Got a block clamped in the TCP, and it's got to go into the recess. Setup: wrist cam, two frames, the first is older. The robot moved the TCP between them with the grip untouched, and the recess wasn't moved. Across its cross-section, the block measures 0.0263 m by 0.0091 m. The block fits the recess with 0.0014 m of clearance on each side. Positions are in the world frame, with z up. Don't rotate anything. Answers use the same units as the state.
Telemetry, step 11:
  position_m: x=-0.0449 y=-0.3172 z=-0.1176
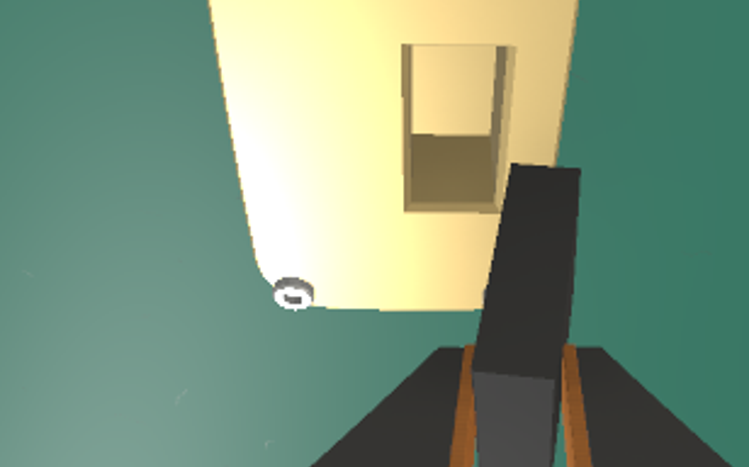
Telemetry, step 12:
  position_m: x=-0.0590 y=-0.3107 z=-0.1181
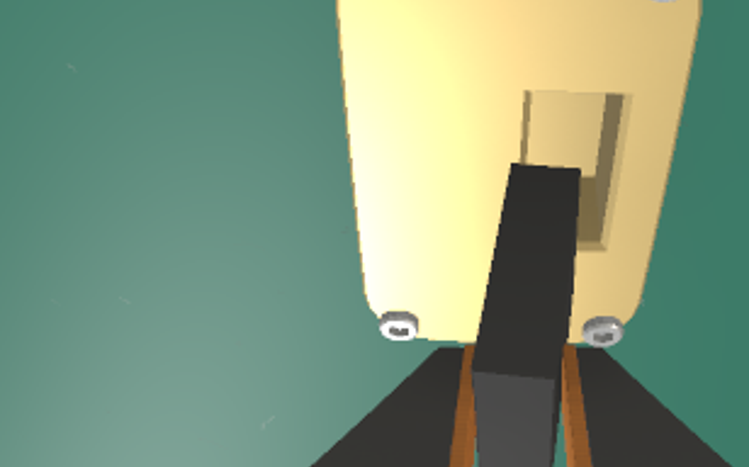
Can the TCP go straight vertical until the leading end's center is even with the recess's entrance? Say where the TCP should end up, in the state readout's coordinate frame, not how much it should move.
x=-0.0590 y=-0.3107 z=-0.1220
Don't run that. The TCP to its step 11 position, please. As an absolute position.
x=-0.0449 y=-0.3172 z=-0.1176
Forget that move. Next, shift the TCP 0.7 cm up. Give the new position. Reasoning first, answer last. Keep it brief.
Now at x=-0.0590 y=-0.3107 z=-0.1181
Move by x=0.0000 y=0.0000 z=0.0070
x: -0.0590 + 0.0000 = -0.0590
y: -0.3107 + 0.0000 = -0.3107
z: -0.1181 + 0.0070 = -0.1111
So: x=-0.0590 y=-0.3107 z=-0.1111
